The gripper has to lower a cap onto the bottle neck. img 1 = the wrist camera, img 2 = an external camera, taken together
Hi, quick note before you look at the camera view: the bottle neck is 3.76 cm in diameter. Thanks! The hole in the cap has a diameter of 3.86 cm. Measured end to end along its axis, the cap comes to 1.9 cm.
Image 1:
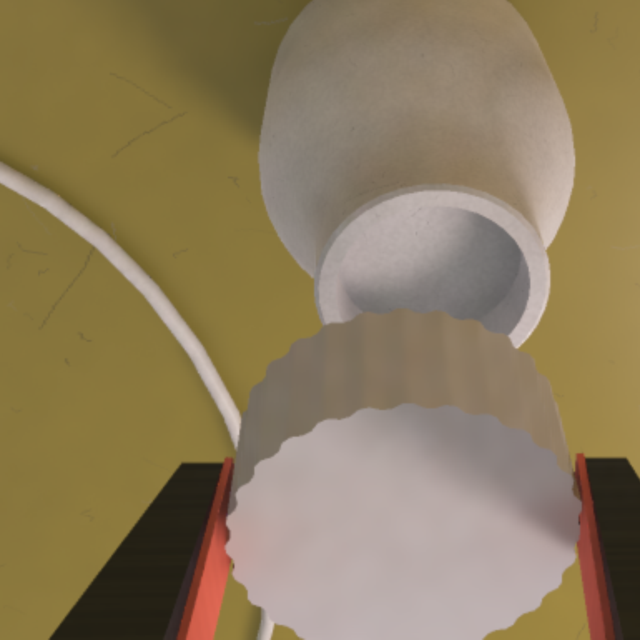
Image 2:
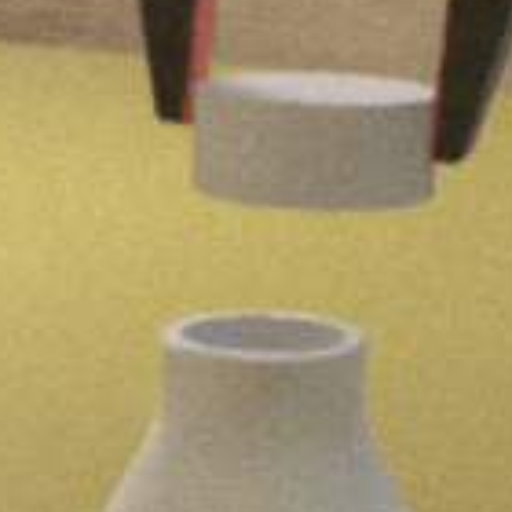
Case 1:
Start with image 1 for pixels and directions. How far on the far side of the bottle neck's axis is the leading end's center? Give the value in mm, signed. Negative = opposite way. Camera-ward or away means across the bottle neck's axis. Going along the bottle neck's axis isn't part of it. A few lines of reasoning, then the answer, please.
Image 1: leading end at (402, 438), bottle neck at (433, 291)
Image 2: leading end at (312, 189), bottle neck at (264, 333)
Let g be the gap along the axis, d the offset away from image 1's camera, and s the offset to the right in image 1
s ≈ -6.6 mm
In image 1 it looks 19.7 mm out along the axis: 0.56 g + 0.83 d + 0.03 s = 19.7
In image 2 it looks 26.4 mm out along the axis: 0.97 g + 0.22 d + 0.05 s = 26.4
Solving: g = 26.1 mm, d = 6.4 mm
Answer: 6.4
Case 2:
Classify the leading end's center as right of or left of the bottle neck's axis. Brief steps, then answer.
Leading end at (402, 438), bottle neck at (433, 291)
Gap along the axis ≈ 25.9 mm
Pushed straight on, it lands at (395, 329)
Its miss has a component of 41.8 px left
Scale that way ≈ 6.28 px/mm
Offset = 41.8 / 6.28 = 6.7 mm
Answer: left
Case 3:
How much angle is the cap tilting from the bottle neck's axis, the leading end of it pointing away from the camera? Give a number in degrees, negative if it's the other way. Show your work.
If it were straight, the cap would be seen about 42° from end-on
It's seen about 42° from end-on
Its tail end leans 42 - 42 = 0°
Answer: 0
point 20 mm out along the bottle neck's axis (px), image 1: (443, 370)
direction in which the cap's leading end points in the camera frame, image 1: [-0.09, -0.52, 0.85]
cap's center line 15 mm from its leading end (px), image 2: (316, 107)
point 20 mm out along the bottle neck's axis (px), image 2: (267, 225)
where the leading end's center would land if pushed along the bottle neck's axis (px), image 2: (307, 328)
